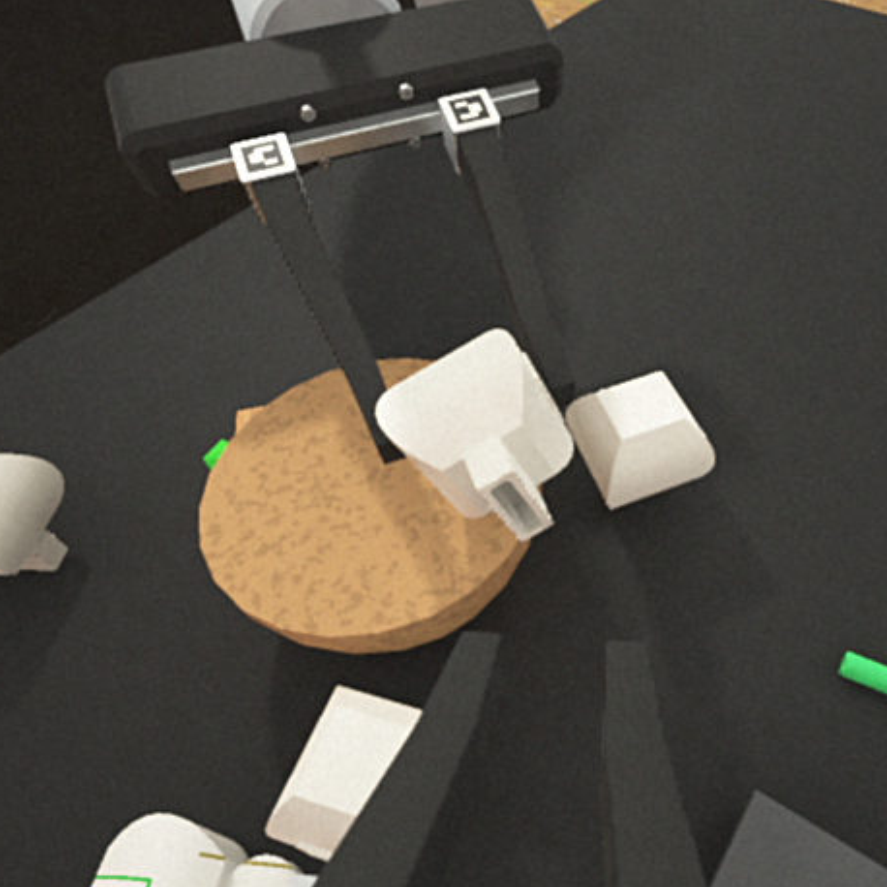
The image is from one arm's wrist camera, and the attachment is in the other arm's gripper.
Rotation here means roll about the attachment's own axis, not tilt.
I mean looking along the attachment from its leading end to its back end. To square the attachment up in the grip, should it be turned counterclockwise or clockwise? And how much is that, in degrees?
Clockwise, 17°
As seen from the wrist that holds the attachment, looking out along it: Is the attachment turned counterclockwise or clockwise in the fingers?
Clockwise
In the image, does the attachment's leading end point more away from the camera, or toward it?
Toward
